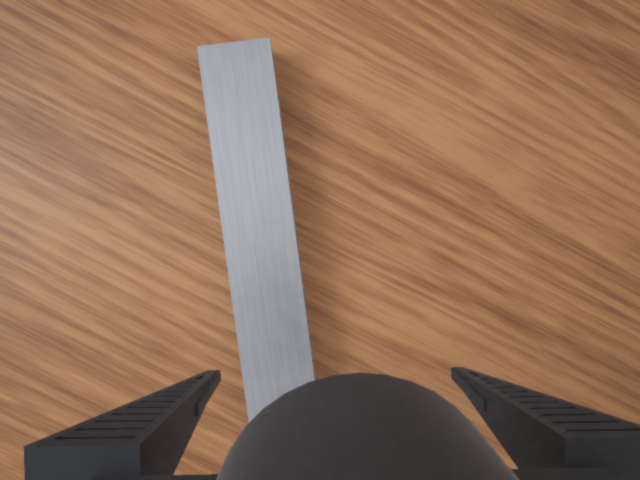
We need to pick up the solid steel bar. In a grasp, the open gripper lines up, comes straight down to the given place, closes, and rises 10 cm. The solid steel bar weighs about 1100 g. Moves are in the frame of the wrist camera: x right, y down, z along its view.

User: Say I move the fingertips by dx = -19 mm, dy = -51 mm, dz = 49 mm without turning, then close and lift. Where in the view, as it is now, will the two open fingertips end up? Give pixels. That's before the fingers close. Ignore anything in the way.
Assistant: (212, 254) and (387, 253)

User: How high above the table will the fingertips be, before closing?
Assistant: 5 mm

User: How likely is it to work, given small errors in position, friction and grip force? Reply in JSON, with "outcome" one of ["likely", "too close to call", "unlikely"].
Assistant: {"outcome": "likely"}

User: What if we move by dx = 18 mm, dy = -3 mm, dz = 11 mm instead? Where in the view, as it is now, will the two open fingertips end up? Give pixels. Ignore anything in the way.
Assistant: (264, 359) and (479, 357)

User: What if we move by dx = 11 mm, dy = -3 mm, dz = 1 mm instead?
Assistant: (247, 368) and (475, 366)

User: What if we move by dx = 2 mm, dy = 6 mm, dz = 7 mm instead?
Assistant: (229, 382) and (448, 379)

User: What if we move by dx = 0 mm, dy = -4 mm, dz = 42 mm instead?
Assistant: (241, 338) and (423, 336)

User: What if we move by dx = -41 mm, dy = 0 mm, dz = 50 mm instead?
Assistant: (173, 342) and (348, 340)

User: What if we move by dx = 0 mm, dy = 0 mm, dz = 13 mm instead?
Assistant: (228, 365) and (440, 362)

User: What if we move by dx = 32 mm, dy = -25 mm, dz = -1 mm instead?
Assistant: (293, 318) and (523, 316)
